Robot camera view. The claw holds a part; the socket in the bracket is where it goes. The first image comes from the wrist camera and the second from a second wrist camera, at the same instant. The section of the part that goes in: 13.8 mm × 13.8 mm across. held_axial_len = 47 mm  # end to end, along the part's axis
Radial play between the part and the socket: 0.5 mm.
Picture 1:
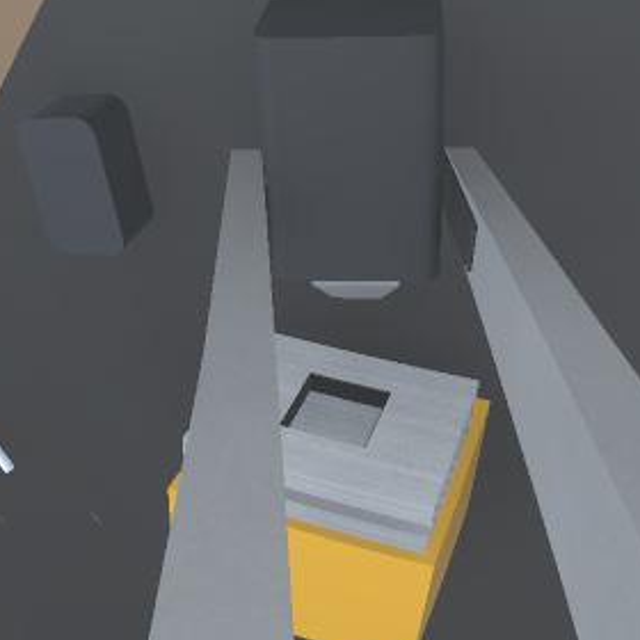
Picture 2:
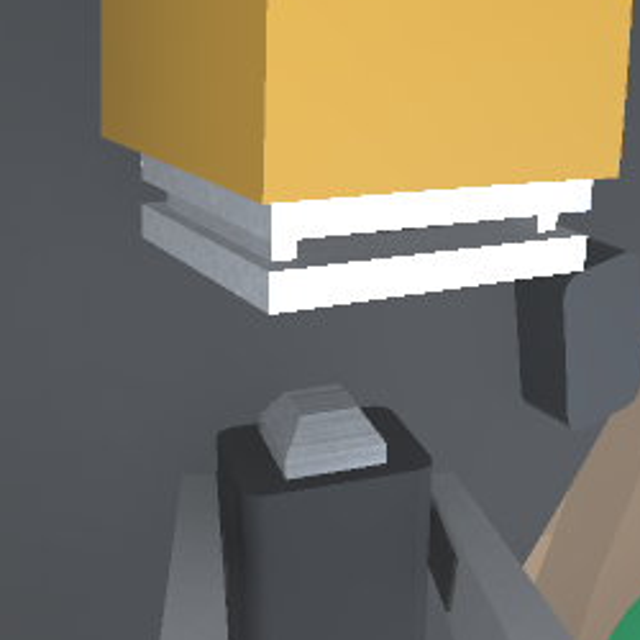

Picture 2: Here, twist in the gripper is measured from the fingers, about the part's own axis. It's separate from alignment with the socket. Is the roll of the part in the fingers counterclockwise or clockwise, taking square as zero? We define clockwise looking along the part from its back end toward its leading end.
clockwise
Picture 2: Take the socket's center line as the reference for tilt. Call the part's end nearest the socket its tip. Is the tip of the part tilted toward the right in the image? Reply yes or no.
no
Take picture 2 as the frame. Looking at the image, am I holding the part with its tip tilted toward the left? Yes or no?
Yes
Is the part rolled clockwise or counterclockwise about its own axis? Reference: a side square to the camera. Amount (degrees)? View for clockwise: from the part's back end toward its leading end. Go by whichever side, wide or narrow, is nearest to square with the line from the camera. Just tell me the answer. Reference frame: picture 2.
clockwise, 17 degrees
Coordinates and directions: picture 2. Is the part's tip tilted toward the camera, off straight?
Yes.
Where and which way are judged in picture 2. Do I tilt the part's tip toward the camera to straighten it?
No.
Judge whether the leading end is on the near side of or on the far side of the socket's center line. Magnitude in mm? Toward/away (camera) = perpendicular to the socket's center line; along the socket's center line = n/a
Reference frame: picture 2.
far side, 5.8 mm
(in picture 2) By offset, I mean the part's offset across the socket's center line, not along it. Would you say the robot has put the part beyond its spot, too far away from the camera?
Yes
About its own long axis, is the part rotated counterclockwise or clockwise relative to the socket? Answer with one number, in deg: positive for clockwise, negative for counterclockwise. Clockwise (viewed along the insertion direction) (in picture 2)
-14
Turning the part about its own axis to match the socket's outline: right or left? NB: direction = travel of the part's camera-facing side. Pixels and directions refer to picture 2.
right
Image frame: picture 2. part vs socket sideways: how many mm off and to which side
3.9 mm, left
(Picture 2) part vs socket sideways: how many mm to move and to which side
3.9 mm, right
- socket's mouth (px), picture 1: (336, 408)
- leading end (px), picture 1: (358, 284)
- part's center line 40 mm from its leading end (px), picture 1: (352, 59)
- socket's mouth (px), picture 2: (360, 250)
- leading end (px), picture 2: (320, 399)
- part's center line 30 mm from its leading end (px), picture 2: (322, 583)
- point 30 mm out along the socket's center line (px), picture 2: (345, 472)
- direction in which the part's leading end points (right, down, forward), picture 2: [-0.07, -0.93, -0.36]
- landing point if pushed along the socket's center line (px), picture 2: (329, 237)
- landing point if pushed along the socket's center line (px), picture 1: (350, 384)
